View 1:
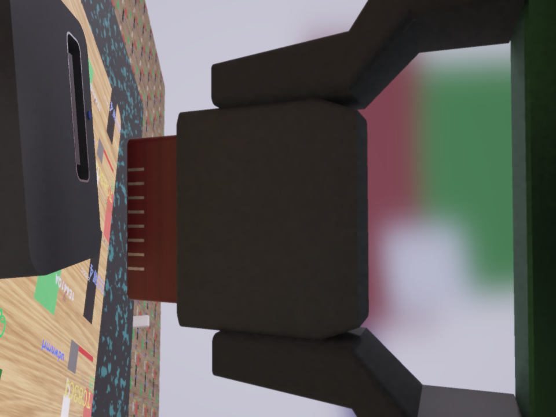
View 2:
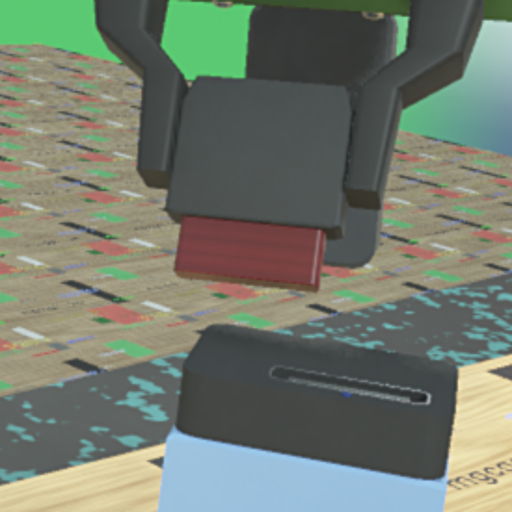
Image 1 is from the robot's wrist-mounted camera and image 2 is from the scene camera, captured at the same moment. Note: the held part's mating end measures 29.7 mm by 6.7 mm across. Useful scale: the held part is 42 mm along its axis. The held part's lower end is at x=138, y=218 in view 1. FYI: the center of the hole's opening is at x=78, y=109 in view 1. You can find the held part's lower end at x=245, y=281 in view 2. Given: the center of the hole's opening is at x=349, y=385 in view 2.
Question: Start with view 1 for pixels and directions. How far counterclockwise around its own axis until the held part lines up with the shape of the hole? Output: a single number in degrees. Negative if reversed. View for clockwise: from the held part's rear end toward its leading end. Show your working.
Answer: Across its leading end, its midline runs from x=138, y=140 to x=138, y=297
Matched to the hole, that would run from x=136, y=140 to x=140, y=297
So it's rolled about 2° clockwise
Answer: 2

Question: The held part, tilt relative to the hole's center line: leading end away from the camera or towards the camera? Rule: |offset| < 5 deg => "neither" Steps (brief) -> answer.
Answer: If it were straight, the held part would be seen about 78° from end-on
It's seen about 51° from end-on
Its rear end leans 78 - 51 = 27° towards the camera, so its leading end points away from the camera
Answer: Away

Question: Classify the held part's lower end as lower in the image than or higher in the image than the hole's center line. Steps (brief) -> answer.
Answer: Leading end at x=138, y=218, hole at x=78, y=109
Gap along the axis ≈ 13.6 mm
Pushed straight in, it lands at x=63, y=224
Its miss has a component of 113.6 px down in the image
Scale that way ≈ 5.04 px/mm
Offset = 113.6 / 5.04 = 22.5 mm
Answer: Lower

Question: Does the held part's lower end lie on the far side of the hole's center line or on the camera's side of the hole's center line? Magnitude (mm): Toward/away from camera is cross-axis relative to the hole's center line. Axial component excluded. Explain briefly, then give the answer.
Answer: View 1: leading end at x=138, y=218, hole at x=78, y=109
View 2: leading end at x=245, y=281, hole at x=349, y=385
Let g be the gap along the axis, d the offset away from view 1's camera, and s the offset downward in view 1
s ≈ 22.5 mm
In view 1 it looks 7.6 mm out along the axis: 0.95 g + 0.3 d - 0.03 s = 7.6
In view 2 it looks 17.4 mm out along the axis: 0.95 g - 0.31 d - 0.02 s = 17.4
Solving: g = 13.7 mm, d = -15.7 mm
Answer: Camera's side, 15.7 mm
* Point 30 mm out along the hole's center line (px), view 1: x=218, y=103
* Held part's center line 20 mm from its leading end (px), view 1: x=232, y=218
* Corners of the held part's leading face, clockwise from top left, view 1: x=126, y=137, x=149, y=143, x=149, y=294, x=126, y=301
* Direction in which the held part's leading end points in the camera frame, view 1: [-0.93, 0.01, 0.36]
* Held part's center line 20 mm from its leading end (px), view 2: x=258, y=188
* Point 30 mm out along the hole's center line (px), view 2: x=371, y=237
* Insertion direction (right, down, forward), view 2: [-0.11, 0.97, 0.21]
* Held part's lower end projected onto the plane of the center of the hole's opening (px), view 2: x=237, y=345

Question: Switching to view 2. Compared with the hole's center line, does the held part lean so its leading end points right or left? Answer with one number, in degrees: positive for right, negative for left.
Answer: 1
